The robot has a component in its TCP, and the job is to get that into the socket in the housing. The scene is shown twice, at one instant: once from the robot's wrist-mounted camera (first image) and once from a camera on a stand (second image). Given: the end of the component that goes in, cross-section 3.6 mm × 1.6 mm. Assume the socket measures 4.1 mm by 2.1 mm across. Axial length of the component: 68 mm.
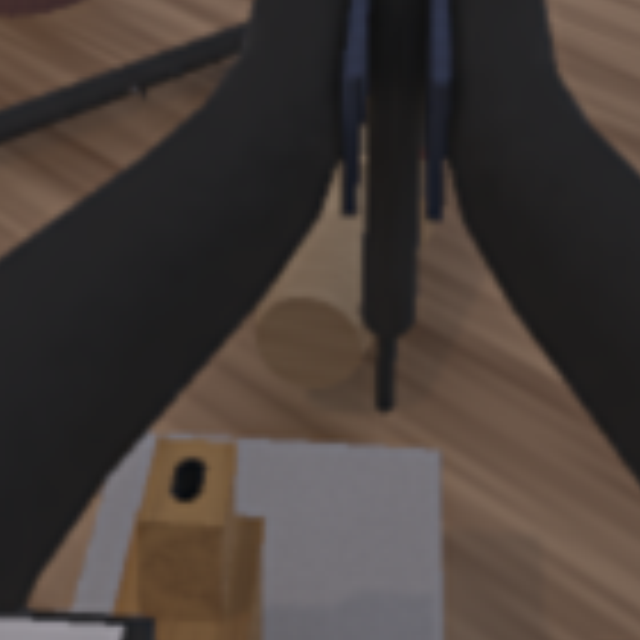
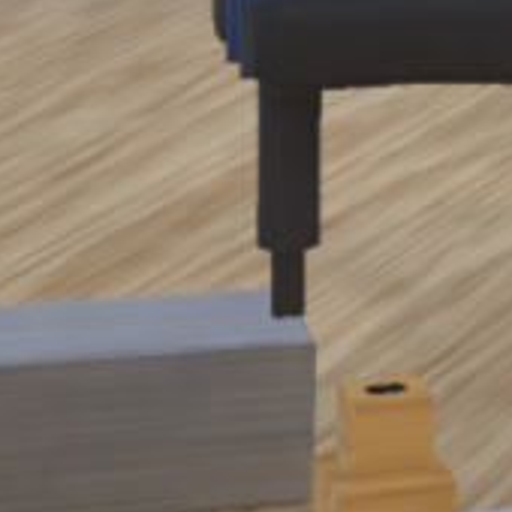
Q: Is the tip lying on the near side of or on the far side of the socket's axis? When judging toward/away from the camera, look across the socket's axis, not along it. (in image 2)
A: Far side

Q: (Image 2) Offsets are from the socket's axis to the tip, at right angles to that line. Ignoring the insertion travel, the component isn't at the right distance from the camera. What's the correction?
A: Bring it closer to the camera.

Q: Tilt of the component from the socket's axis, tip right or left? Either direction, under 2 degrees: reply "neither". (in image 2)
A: neither

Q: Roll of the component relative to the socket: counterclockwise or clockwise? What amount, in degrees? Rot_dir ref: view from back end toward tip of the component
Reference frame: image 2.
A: 0 degrees

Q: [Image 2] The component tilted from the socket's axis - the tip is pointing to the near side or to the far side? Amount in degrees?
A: 0 degrees
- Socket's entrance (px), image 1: (188, 479)
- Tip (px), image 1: (384, 397)
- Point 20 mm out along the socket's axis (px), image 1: (187, 246)
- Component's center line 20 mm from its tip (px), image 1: (393, 169)
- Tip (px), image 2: (288, 315)
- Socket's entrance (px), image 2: (385, 388)
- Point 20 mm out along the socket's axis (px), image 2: (389, 203)
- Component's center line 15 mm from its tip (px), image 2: (288, 179)
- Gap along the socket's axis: 3 mm
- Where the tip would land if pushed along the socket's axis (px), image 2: (287, 342)
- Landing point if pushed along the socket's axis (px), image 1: (383, 430)

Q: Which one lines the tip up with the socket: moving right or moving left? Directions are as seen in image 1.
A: Left

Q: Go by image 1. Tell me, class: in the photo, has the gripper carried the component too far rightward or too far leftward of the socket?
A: It has carried it too far rightward.

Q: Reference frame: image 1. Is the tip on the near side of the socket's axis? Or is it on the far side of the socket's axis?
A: Far side

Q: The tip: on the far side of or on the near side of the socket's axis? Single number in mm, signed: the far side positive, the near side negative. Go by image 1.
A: 5
